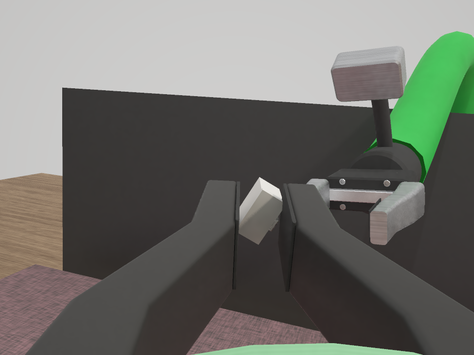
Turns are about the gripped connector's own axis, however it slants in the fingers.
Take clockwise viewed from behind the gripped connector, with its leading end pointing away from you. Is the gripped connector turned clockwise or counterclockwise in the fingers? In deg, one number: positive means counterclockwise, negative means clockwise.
-29

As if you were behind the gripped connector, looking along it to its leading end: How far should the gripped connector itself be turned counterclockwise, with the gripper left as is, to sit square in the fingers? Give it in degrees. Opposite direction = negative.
+29

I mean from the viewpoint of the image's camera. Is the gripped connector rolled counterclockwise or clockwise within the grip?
Clockwise
